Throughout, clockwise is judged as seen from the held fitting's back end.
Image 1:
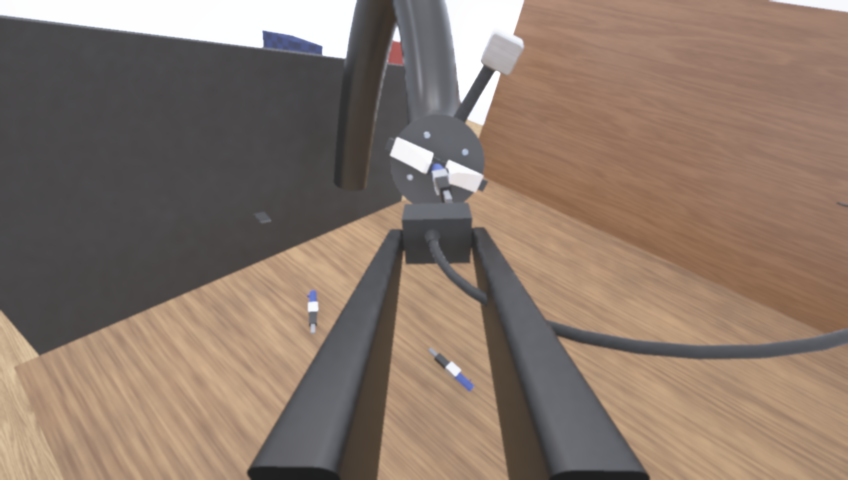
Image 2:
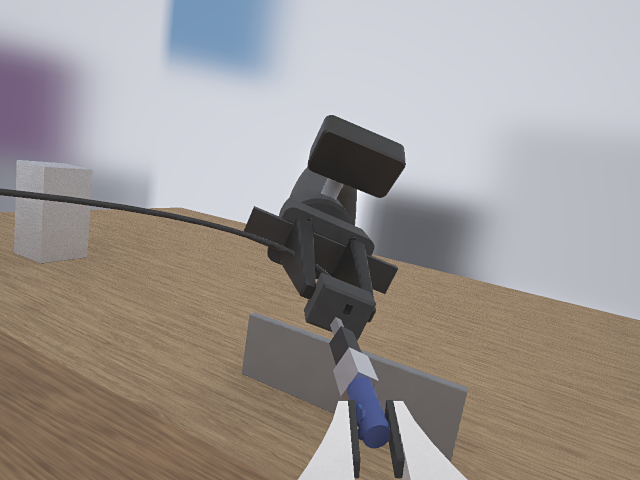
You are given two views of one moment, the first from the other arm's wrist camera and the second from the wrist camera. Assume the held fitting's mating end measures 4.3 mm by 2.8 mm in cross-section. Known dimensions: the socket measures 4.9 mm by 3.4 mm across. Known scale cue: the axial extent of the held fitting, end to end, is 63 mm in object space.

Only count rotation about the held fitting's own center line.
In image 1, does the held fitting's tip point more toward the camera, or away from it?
toward
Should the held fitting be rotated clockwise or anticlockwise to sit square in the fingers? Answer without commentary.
anticlockwise
